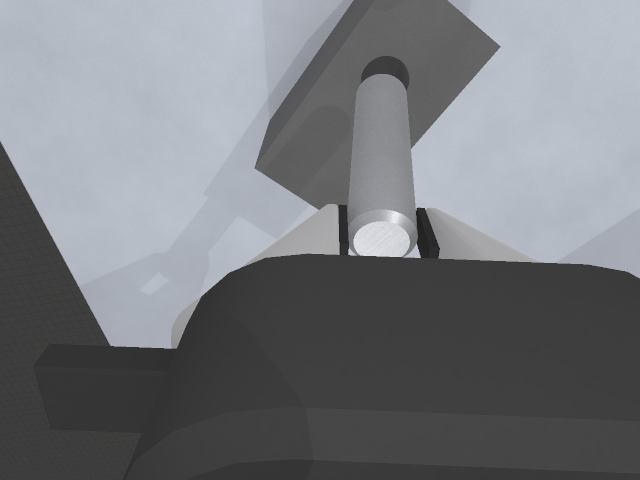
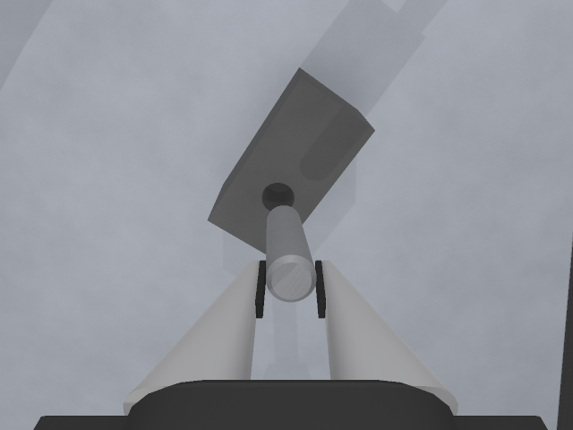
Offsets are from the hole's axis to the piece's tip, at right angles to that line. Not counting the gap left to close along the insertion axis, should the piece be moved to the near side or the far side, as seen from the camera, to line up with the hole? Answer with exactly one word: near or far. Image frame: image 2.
near
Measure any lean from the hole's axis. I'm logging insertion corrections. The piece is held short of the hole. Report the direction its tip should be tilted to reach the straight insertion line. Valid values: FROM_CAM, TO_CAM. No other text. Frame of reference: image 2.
TO_CAM
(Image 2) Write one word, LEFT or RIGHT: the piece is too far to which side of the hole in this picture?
RIGHT
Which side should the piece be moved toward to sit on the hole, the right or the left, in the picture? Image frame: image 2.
left
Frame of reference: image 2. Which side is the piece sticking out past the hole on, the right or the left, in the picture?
right
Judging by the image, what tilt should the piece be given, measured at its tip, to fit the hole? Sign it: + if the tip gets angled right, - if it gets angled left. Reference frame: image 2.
2°
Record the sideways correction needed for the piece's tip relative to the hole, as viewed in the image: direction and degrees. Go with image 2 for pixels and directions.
Right, 2°
